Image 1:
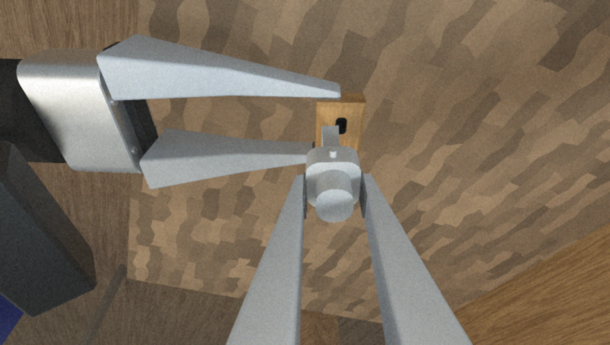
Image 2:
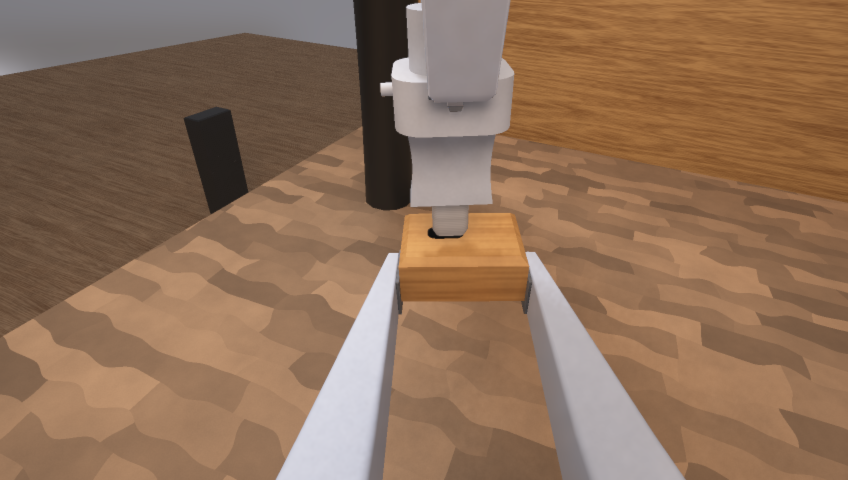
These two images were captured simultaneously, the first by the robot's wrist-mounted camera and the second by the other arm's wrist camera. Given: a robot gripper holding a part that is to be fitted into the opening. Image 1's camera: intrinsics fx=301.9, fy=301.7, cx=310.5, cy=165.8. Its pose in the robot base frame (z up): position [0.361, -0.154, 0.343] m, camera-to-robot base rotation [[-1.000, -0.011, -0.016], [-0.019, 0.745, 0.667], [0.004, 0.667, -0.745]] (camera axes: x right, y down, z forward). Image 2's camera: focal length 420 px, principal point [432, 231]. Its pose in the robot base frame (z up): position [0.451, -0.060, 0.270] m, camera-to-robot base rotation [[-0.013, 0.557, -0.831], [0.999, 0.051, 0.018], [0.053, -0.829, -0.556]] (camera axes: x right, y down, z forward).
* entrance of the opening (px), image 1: [340, 126]
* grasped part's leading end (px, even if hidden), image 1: [329, 132]
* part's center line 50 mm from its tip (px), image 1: [333, 191]
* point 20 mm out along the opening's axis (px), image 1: [343, 145]
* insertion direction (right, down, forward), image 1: [0.01, -0.61, 0.79]
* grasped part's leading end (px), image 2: [450, 231]
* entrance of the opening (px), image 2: [445, 232]
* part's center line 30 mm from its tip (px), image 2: [450, 134]
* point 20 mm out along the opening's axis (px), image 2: [445, 176]
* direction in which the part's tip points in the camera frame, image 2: [0.02, 0.82, 0.57]
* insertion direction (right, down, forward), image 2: [0.02, 0.82, 0.57]
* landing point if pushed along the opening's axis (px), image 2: [450, 245]
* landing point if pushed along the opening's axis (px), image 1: [328, 127]
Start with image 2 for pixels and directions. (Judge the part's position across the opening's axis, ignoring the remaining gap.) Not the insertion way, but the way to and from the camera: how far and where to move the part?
7.0 mm farther from the camera
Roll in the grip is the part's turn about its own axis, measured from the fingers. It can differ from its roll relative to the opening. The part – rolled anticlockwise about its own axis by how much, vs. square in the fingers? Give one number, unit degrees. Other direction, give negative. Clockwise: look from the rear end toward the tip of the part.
0
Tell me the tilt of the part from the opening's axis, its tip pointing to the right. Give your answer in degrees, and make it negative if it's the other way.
0
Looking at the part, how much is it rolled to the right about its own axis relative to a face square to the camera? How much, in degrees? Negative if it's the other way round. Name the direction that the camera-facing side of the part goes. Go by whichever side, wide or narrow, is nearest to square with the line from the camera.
4
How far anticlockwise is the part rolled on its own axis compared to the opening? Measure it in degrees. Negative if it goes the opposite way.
3
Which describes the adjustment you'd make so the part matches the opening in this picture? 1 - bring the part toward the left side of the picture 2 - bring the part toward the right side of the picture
1
